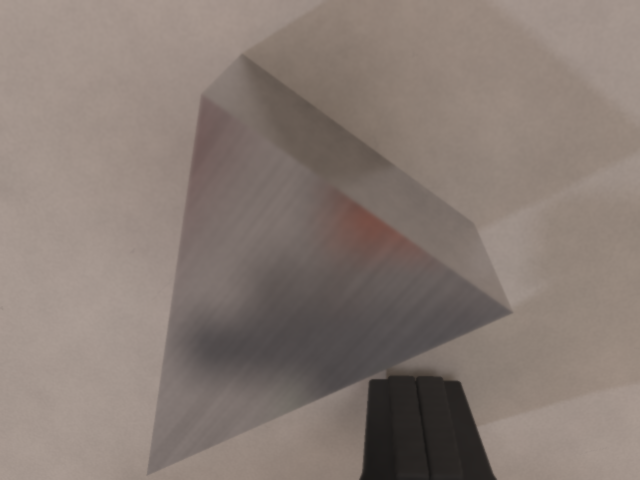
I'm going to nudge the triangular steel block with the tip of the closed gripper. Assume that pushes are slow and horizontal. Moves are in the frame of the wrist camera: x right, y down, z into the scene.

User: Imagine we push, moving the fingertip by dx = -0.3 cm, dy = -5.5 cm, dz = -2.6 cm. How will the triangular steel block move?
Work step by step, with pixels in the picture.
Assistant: The push goes from [412, 414] to [415, 178].
In the picture, it goes mostly up.
The center of mass is at [291, 263]. Projected to the push's height, it's at [296, 234].
The push's line passes right of the center of mass.
Pushing up, right of the center of mass, turns it counterclockwise.
Answer: It slides, and turns counterclockwise by about 45° (seen from above).
